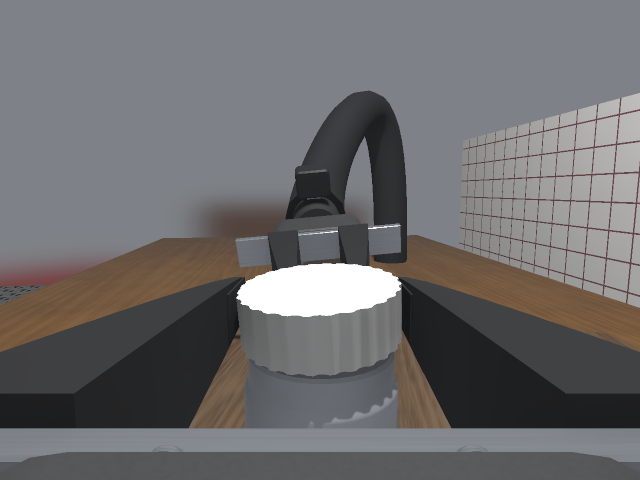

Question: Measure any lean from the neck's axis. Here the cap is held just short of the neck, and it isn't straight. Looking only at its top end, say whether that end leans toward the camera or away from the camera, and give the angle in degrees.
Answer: Toward the camera, 4.5°

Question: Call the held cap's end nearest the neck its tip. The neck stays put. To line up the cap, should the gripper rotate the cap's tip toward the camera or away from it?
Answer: Rotate the tip 4.5° toward the camera.

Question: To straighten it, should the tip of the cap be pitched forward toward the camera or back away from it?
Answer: The tip should be pitched forward toward the camera.

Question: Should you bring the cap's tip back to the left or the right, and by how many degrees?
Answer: The left, 3.3°
